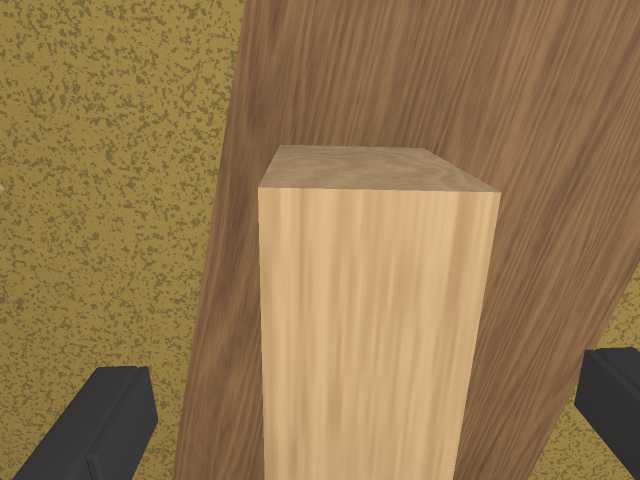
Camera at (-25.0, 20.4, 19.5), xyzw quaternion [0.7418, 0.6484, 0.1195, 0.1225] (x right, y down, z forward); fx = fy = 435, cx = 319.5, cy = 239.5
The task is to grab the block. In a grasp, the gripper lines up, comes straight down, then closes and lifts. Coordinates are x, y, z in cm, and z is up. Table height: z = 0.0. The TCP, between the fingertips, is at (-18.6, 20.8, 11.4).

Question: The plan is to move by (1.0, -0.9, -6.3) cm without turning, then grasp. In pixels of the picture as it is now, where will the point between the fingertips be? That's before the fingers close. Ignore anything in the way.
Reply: (325, 299)

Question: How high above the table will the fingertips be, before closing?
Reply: 5.2 cm

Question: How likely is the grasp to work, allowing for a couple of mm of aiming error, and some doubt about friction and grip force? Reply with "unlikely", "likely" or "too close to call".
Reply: likely

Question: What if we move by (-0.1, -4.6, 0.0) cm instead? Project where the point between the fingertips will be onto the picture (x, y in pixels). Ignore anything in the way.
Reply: (162, 407)

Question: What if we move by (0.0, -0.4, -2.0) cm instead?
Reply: (341, 339)
